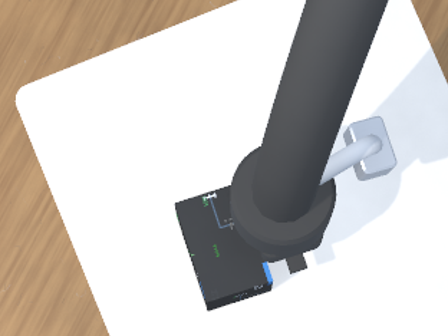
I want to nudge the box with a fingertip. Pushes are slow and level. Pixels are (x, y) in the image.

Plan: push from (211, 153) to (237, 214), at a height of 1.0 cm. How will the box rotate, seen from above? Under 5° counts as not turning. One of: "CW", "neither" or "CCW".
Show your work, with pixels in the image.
In the image, it goes mostly down.
The center of mass is at (223, 247).
The push's line passes right of the center of mass.
Pushing down, right of the center of mass, turns it clockwise.
Answer: CW
